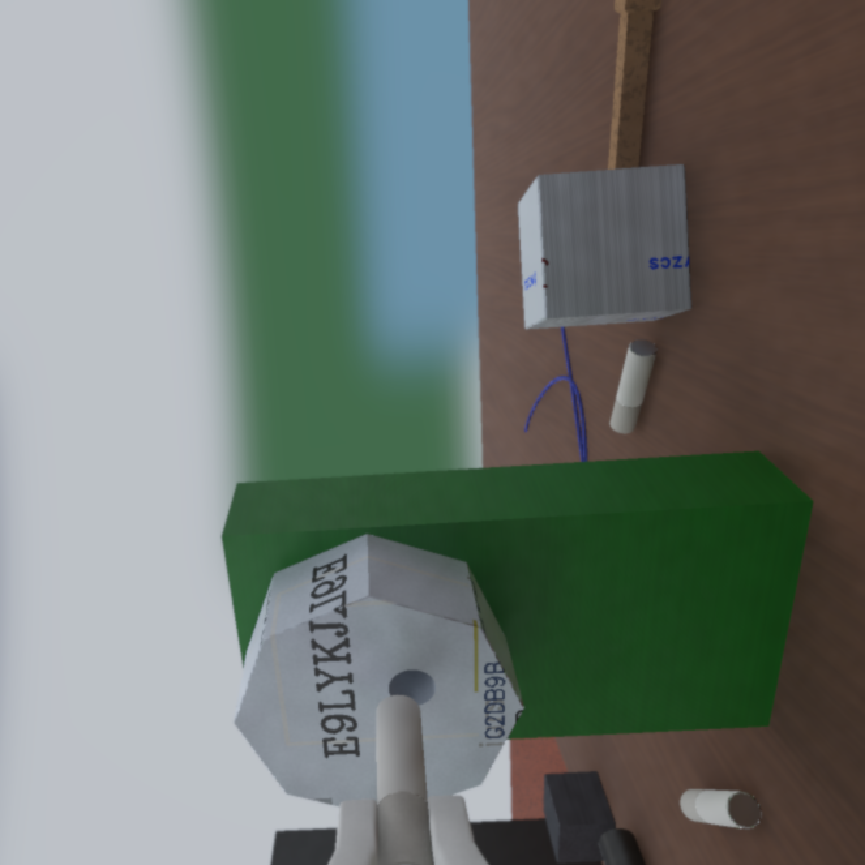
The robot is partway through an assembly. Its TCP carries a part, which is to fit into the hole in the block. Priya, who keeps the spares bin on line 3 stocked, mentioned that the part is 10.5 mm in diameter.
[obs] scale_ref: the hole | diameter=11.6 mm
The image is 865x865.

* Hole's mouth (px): (412, 688)
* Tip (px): (398, 711)
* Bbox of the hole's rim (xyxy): [388, 669, 435, 706]
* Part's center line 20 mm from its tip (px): (401, 779)
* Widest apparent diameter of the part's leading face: 42 px
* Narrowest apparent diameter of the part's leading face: 33 px
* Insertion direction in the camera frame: [0.00, -0.42, 0.91]
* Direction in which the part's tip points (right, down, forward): [0.02, -0.40, 0.91]
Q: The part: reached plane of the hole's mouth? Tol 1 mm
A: No
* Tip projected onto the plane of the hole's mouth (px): (396, 688)
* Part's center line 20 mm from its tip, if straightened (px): (402, 779)
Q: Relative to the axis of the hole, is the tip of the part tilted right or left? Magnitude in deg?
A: 1 degree right
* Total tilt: 1 degree
